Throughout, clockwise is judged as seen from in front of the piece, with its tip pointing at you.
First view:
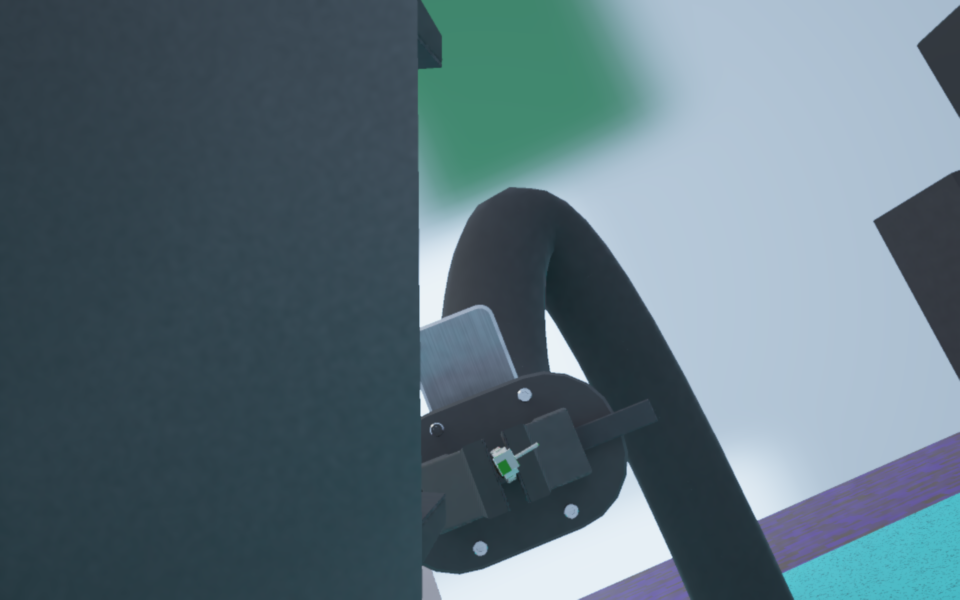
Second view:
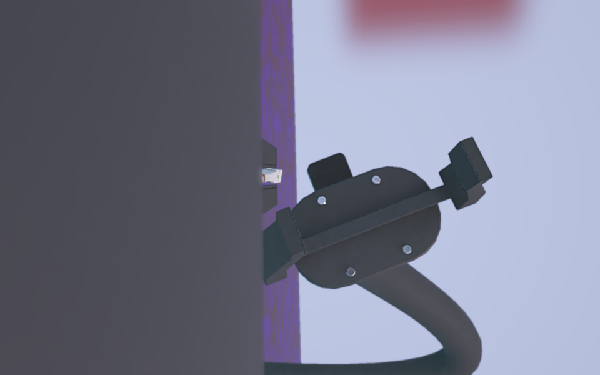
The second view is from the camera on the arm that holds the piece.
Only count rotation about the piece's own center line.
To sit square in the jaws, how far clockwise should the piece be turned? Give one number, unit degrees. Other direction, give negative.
+9
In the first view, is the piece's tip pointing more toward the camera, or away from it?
Toward
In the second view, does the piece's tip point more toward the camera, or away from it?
Away
